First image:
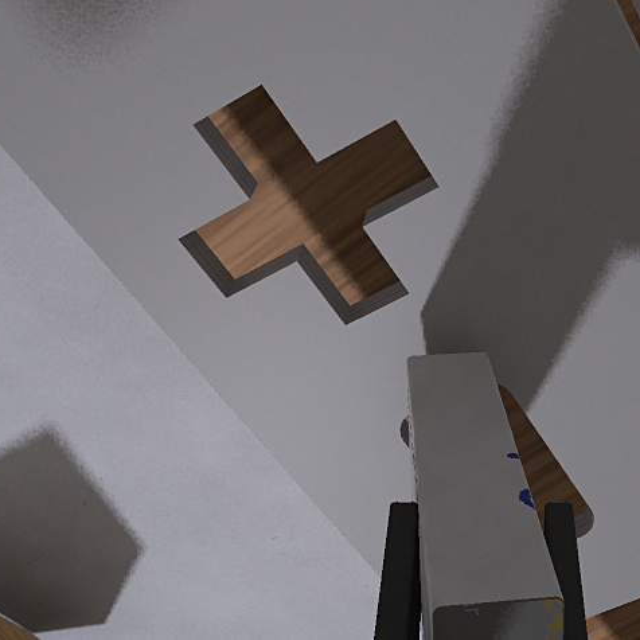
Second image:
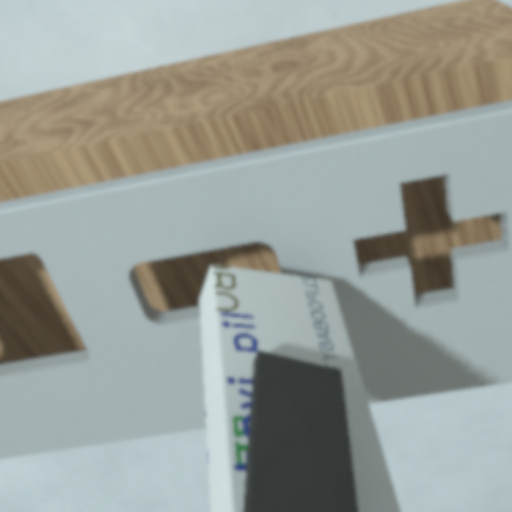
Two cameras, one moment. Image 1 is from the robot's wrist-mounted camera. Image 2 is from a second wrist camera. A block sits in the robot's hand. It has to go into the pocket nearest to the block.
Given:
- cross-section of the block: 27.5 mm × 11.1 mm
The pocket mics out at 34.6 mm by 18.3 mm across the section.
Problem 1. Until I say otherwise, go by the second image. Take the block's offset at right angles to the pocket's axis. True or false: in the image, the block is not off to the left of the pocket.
True
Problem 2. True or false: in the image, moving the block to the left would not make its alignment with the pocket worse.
True
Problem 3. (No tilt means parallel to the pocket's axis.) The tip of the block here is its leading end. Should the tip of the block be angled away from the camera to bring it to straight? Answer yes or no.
yes
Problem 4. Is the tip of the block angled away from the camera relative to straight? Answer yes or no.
no
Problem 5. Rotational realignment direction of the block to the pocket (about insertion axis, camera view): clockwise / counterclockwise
counterclockwise
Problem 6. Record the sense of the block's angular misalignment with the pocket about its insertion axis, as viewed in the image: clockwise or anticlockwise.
clockwise
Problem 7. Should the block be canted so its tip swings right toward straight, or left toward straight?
Right
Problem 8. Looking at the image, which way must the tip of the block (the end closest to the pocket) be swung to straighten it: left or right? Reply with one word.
right
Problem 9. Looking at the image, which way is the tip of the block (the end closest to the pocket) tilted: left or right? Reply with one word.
left
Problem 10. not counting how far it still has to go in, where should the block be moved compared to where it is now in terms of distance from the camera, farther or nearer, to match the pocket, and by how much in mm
farther, 5 mm
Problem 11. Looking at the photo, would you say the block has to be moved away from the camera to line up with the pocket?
Yes
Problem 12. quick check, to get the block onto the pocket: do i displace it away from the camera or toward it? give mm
away from the camera, 5 mm
